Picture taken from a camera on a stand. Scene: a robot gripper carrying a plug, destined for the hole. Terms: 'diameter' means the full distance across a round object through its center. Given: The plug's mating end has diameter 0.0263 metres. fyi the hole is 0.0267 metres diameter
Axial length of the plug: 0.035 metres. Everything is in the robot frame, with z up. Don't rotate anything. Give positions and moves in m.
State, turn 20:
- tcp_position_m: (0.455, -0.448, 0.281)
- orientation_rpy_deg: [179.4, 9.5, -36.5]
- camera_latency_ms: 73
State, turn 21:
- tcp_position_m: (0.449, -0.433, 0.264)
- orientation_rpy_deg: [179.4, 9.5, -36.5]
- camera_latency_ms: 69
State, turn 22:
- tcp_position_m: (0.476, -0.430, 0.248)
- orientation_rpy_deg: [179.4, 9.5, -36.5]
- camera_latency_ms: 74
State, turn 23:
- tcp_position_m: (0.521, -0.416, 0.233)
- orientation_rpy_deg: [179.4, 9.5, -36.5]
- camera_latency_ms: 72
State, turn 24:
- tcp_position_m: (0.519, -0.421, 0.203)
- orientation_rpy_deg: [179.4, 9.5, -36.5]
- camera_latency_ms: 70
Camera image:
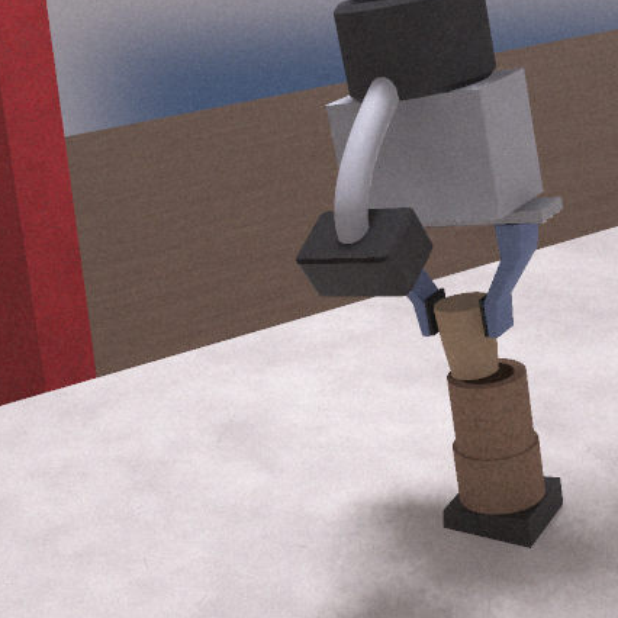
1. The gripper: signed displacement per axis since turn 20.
(0.064, 0.027, -0.078)
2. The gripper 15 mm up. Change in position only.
(0.000, 0.000, 0.015)
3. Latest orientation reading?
[179.4, 9.5, -36.5]
